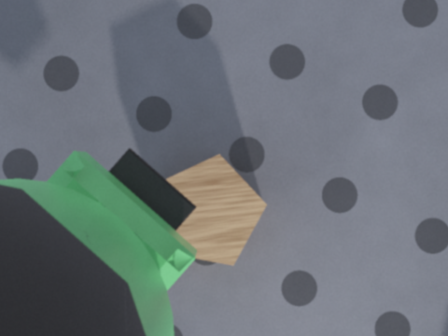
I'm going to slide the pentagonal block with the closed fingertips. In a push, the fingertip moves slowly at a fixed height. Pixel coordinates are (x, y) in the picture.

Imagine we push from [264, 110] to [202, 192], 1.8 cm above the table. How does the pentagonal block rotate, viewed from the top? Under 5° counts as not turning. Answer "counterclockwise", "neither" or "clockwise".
counterclockwise

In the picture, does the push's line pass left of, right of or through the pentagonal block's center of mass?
Left of it

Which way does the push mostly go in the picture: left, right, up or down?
down
